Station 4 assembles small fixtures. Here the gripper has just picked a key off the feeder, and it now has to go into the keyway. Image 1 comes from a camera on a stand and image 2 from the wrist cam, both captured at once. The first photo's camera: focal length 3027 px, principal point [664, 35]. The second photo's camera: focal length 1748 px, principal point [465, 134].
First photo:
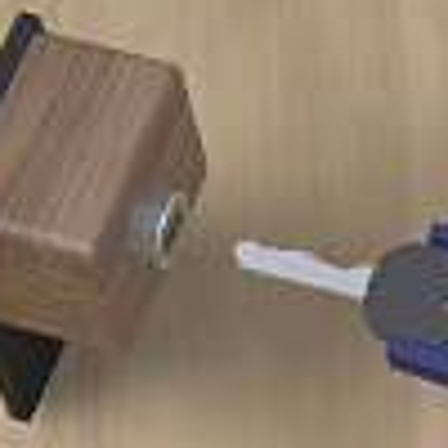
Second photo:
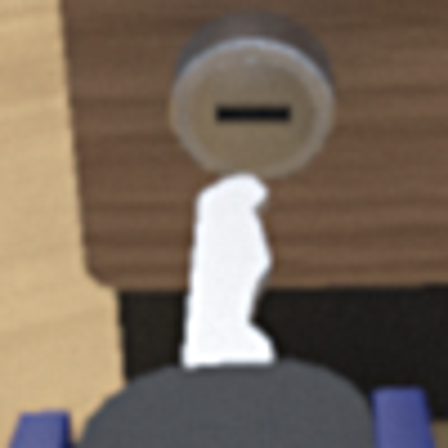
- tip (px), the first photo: [236, 249]
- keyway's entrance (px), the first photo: [173, 230]
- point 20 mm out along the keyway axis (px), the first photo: [256, 252]
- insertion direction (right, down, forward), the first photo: [-0.96, -0.23, 0.16]
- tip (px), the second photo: [241, 185]
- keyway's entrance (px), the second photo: [252, 114]
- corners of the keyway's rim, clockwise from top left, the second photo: [214, 106], [290, 105], [290, 122], [214, 123]
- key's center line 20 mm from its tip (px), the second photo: [235, 297]
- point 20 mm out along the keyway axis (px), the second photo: [247, 211]
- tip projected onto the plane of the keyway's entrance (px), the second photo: [245, 111]
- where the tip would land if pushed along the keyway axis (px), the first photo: [171, 232]
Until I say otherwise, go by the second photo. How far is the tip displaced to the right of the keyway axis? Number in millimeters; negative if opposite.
-1
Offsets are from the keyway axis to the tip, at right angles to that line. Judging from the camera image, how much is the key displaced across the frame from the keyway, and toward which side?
1 mm toward the left
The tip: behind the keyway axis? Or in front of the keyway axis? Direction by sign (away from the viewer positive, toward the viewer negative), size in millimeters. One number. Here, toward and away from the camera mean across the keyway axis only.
0
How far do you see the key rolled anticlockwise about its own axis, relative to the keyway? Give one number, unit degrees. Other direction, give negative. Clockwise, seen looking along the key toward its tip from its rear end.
2
